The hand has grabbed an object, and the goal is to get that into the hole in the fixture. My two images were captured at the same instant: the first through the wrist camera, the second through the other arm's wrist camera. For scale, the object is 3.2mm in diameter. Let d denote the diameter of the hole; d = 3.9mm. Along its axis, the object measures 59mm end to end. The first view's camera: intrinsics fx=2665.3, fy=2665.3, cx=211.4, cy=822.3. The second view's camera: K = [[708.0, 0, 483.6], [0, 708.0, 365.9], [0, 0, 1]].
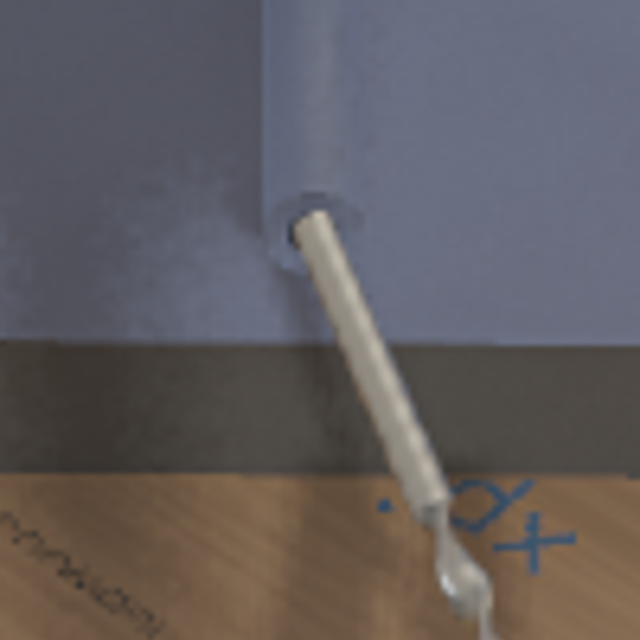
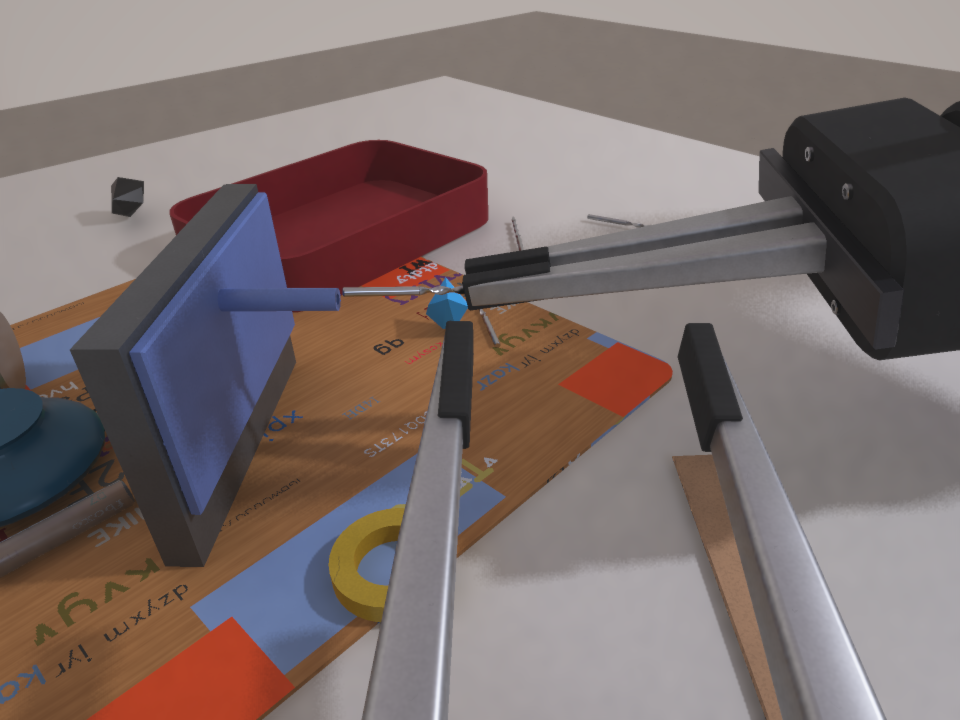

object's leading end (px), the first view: (311, 224)
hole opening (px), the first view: (313, 234)
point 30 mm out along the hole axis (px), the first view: (315, 533)
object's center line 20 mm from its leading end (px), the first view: (404, 441)
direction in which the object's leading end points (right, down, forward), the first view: [-0.30, -0.85, 0.43]
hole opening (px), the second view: (337, 299)
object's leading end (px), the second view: (342, 292)
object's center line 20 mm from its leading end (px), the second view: (401, 291)
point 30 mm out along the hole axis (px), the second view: (425, 298)
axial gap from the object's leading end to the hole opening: 0.0022 m
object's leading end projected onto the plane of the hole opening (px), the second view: (336, 292)
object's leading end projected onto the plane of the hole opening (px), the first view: (311, 203)

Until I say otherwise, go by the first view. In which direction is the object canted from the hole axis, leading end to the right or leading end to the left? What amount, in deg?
left, 18°

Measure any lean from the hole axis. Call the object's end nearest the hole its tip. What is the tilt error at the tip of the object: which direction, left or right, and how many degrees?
Left, 18°

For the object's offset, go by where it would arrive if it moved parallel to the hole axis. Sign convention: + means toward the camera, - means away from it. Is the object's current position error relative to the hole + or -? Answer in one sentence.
The error is +.

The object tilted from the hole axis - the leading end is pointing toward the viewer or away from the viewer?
toward

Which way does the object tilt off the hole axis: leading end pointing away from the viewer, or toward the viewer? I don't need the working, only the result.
toward
